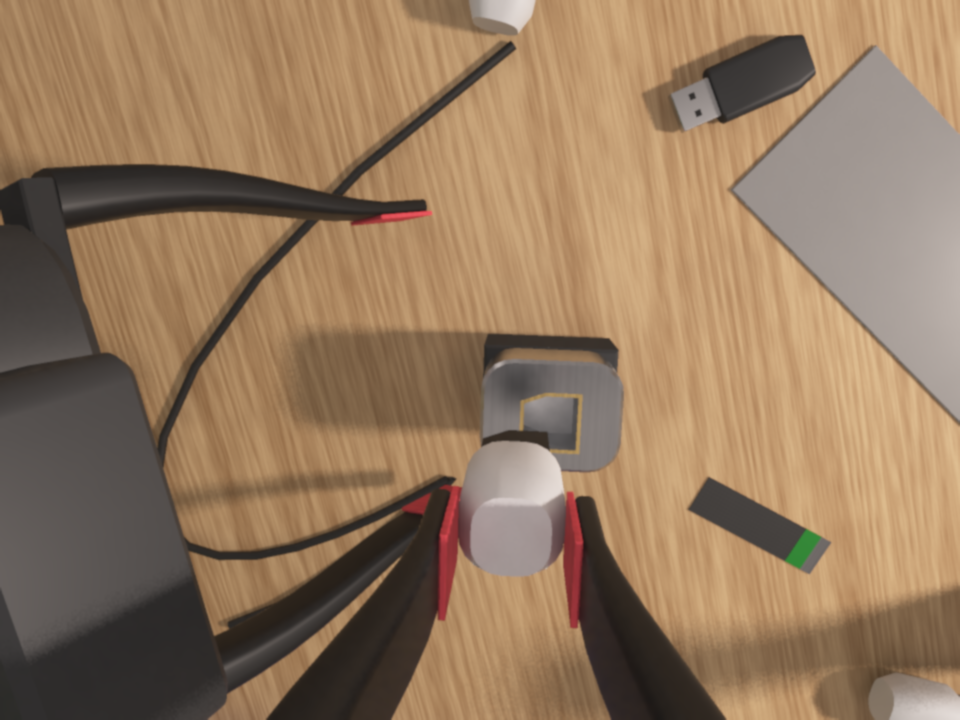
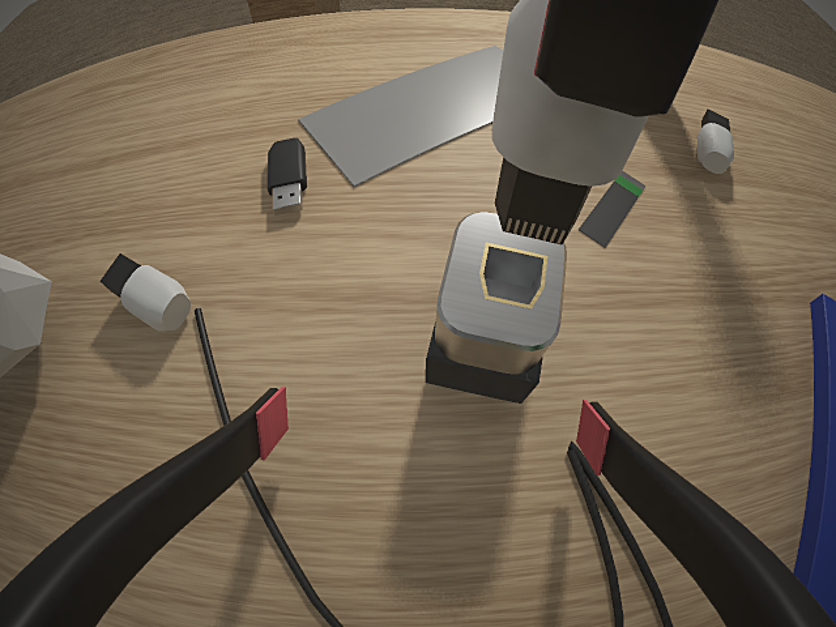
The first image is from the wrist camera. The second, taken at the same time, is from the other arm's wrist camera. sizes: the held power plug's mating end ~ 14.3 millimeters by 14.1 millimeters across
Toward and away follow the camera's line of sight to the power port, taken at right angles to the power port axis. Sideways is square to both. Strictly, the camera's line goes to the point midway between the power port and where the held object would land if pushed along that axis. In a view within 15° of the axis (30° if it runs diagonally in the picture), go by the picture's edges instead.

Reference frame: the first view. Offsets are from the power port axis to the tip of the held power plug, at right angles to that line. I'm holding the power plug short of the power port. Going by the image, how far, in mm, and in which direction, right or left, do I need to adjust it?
9.3 mm, right
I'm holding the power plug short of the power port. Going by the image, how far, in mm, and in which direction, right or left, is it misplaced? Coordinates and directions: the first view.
9.3 mm, left
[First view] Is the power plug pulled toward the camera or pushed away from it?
pulled
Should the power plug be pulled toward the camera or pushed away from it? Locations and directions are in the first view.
pushed
